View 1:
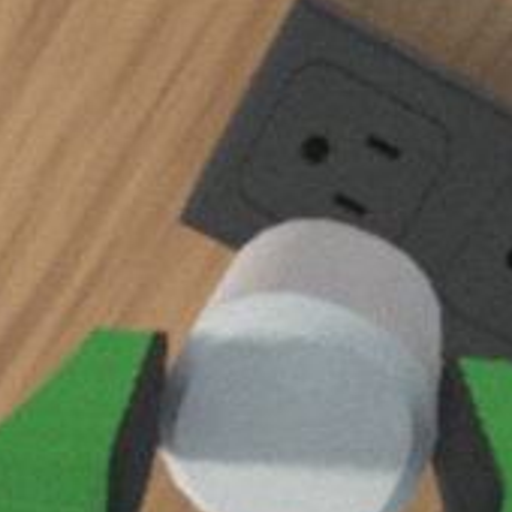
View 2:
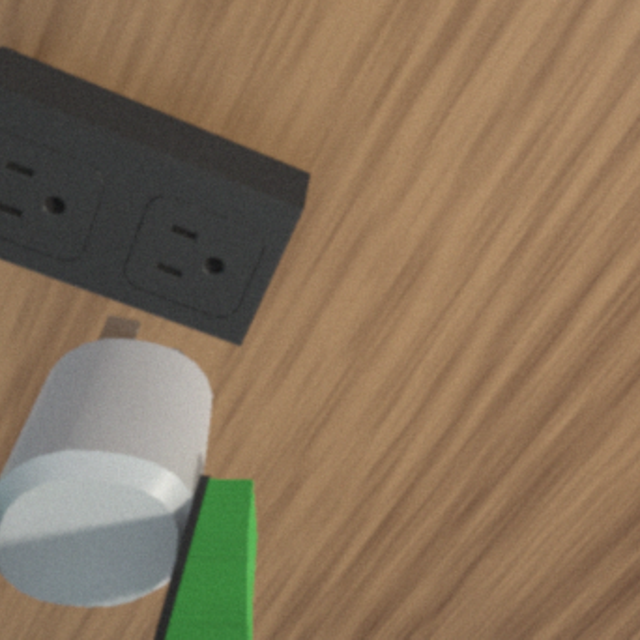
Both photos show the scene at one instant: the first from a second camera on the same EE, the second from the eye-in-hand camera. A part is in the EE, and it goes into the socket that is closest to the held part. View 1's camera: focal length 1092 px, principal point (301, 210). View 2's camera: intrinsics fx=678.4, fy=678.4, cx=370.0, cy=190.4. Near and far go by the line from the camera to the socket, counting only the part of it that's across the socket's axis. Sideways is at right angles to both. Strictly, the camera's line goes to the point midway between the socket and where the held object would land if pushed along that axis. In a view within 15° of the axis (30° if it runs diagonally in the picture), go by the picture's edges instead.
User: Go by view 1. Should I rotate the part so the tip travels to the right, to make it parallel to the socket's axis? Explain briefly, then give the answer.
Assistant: Tip at (337, 285)
30 mm back along its center line: (311, 371)
If it were straight, that would be at (343, 372)
The difference has a component of 32.3 px to the left
At about 8.42 px/mm, that's 32.3 / 8.42 = 3.8 mm
Its back end leans asin(3.8 / 30) = 7° that way, so its tip points to the right
Answer: no

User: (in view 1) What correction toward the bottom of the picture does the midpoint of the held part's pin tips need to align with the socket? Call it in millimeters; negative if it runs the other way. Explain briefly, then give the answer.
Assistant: Tip at (337, 285), socket at (344, 164)
Gap along the axis ≈ 50.2 mm
Pushed straight in, it lands at (330, 194)
Its miss has a component of 29.6 px toward the bottom of the picture
Scale that way ≈ 5.14 px/mm
Offset = 29.6 / 5.14 = 5.8 mm
Answer: -5.8

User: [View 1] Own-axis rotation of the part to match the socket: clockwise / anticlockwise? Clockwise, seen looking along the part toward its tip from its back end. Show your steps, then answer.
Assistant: Across its tip, its midline runs from (285, 262) to (389, 308)
Matched to the socket, that would run from (288, 257) to (386, 313)
So it's rolled about 7° anticlockwise
Answer: clockwise

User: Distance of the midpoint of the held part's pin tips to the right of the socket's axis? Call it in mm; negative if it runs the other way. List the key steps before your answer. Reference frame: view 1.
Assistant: Tip at (337, 285), socket at (344, 164)
Gap along the axis ≈ 50.2 mm
Pushed straight in, it lands at (330, 194)
Its miss has a component of 13.4 px to the left
Scale that way ≈ 5.31 px/mm
Offset = 13.4 / 5.31 = 2.5 mm
Answer: -2.5
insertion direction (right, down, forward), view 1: [0.01, -0.28, 0.96]
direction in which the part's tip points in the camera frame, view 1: [0.13, -0.27, 0.95]
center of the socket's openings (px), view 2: (193, 258)
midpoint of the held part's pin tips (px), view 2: (144, 350)
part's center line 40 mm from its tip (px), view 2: (99, 507)
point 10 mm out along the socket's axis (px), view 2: (184, 277)
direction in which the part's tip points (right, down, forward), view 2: [-0.14, -0.37, 0.92]
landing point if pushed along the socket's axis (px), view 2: (199, 239)

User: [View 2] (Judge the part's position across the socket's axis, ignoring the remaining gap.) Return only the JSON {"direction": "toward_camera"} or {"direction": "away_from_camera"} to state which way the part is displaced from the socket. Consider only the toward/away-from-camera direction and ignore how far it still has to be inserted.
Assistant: {"direction": "toward_camera"}

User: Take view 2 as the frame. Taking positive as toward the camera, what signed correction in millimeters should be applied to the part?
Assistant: -6.2 mm
